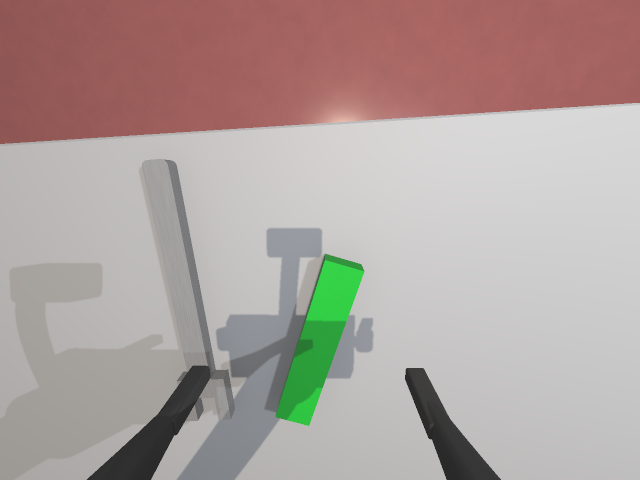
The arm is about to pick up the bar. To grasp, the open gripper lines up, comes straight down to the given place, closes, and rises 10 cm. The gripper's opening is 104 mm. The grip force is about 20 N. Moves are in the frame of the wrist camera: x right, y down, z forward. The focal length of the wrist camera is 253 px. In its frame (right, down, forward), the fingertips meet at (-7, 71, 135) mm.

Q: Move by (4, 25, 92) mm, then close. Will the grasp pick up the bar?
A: Yes.

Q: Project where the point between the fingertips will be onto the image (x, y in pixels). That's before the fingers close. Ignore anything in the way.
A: (317, 346)

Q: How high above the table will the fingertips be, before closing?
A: 10 mm
